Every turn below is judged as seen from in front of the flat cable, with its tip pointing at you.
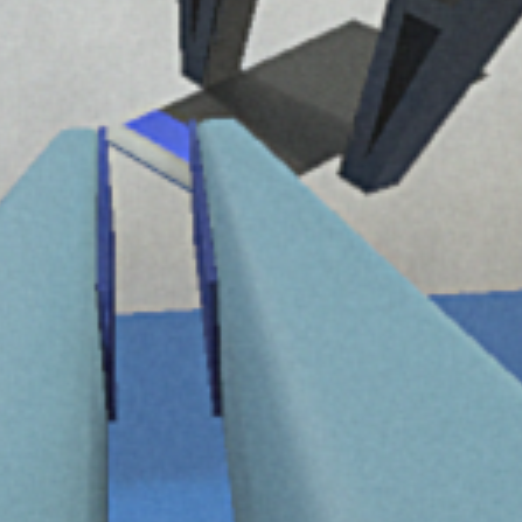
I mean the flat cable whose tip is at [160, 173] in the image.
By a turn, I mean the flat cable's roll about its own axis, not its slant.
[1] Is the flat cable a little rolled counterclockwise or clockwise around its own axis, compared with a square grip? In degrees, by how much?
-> Counterclockwise, 6°
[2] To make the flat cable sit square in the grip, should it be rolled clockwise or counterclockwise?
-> Clockwise
